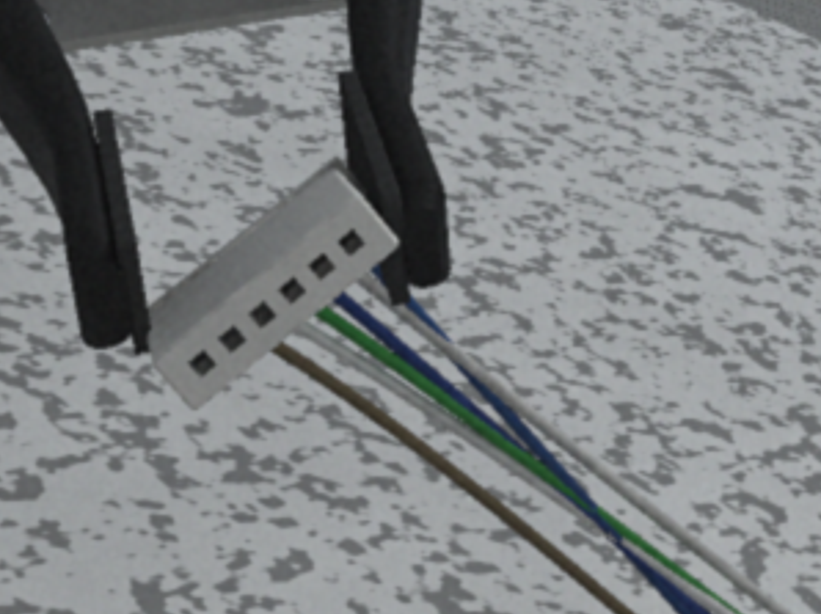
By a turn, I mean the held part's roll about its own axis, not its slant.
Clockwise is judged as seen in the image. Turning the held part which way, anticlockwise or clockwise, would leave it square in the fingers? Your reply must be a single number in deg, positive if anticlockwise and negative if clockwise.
-30
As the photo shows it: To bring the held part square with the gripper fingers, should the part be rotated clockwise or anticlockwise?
clockwise
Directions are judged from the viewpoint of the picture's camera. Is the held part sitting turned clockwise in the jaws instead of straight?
no
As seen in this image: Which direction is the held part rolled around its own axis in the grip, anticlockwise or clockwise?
anticlockwise
